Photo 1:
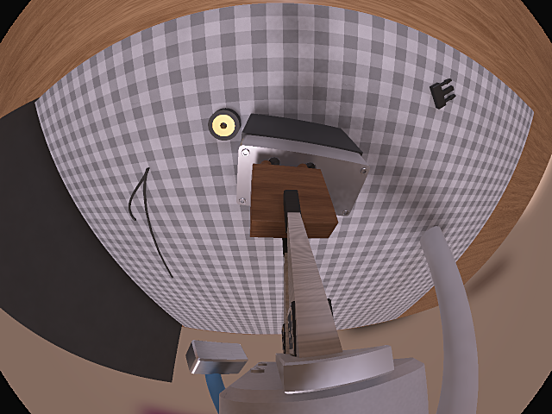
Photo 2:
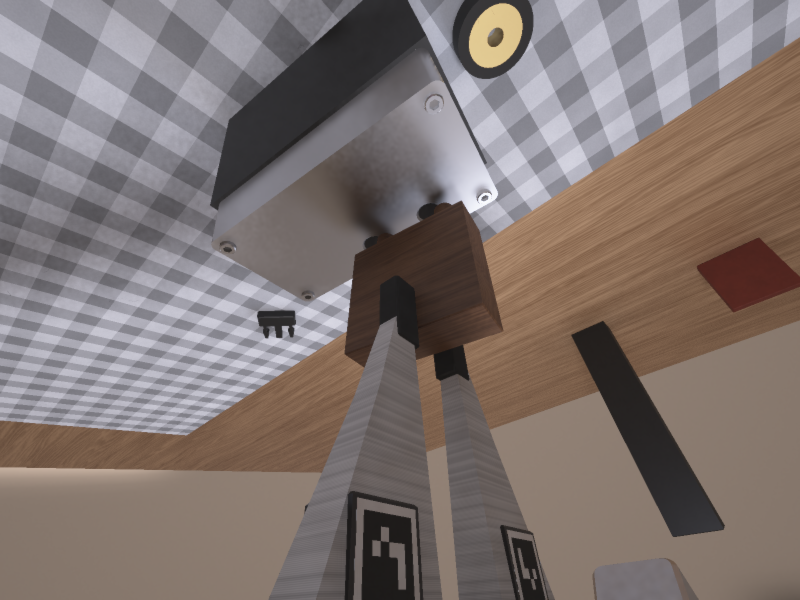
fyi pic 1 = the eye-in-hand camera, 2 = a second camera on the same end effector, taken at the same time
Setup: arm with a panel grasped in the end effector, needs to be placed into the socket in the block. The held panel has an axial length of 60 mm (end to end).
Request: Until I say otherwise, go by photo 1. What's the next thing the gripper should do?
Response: Tilt the panel's tail end 2 degrees to the left and 10 degrees toward the viewer, pivoting on its tip. Move the panel 6.1 mm to the right and 1.8 mm away from the viewer. Then push it straight in.
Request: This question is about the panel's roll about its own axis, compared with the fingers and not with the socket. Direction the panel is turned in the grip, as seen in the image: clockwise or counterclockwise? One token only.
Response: clockwise
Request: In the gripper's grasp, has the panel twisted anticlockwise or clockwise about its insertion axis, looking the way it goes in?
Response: Clockwise
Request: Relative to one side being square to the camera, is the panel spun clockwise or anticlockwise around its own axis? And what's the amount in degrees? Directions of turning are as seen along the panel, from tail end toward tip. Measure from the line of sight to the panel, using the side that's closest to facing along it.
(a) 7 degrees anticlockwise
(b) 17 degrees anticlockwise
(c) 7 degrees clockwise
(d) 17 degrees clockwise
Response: d
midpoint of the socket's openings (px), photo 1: (292, 165)
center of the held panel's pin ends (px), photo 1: (284, 165)
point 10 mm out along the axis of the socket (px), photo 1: (293, 171)
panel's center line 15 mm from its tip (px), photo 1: (286, 178)
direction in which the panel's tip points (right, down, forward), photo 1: [-0.07, -0.75, 0.65]
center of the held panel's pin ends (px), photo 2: (414, 225)
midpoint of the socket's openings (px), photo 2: (400, 229)
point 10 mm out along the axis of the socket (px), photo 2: (404, 245)
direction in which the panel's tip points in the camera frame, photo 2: [-0.01, -0.77, 0.64]
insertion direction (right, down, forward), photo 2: [-0.16, -0.81, 0.57]
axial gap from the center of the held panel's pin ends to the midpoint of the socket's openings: 1.9 mm
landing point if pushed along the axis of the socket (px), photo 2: (413, 222)
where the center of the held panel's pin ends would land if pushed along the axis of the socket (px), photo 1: (284, 164)
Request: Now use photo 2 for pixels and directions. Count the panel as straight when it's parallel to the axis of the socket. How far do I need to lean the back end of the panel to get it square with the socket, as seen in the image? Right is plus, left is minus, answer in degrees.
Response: 8°
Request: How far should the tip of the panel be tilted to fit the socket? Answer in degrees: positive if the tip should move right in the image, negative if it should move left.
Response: -8°
